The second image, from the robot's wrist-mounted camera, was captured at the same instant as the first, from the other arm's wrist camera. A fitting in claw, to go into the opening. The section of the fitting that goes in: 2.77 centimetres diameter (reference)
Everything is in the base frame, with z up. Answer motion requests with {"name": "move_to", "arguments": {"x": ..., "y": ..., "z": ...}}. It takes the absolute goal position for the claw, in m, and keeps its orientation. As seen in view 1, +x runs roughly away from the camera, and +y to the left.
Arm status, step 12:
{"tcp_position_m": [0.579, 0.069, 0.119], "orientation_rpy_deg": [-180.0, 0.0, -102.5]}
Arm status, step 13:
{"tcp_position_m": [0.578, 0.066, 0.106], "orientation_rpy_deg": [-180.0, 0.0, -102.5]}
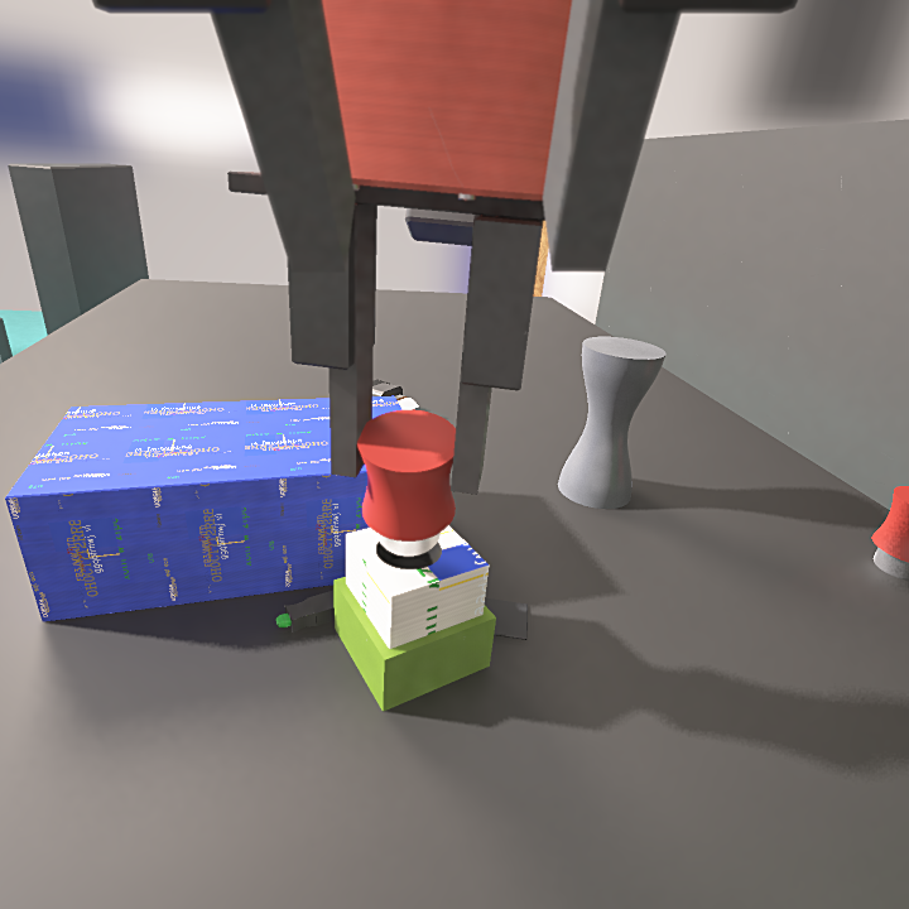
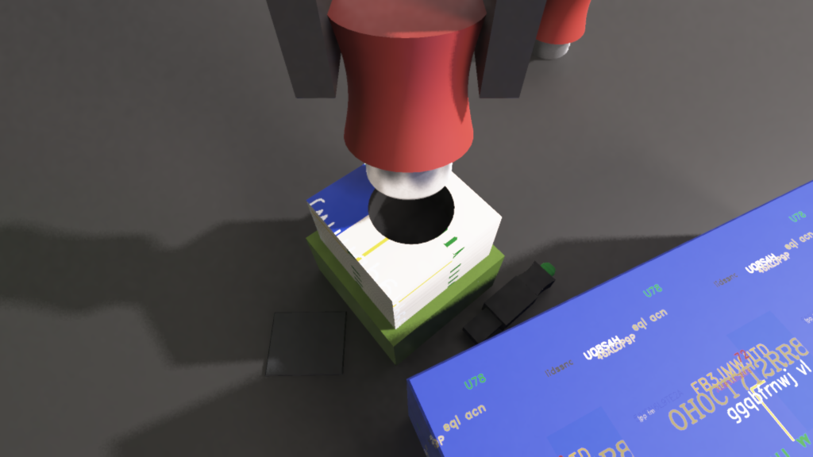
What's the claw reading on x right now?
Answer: 0.578
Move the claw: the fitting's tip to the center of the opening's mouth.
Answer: {"name": "move_to", "arguments": {"x": 0.583, "y": 0.066, "z": 0.094}}
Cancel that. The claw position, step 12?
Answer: [0.579, 0.069, 0.119]
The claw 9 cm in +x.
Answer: {"name": "move_to", "arguments": {"x": 0.668, "y": 0.066, "z": 0.106}}
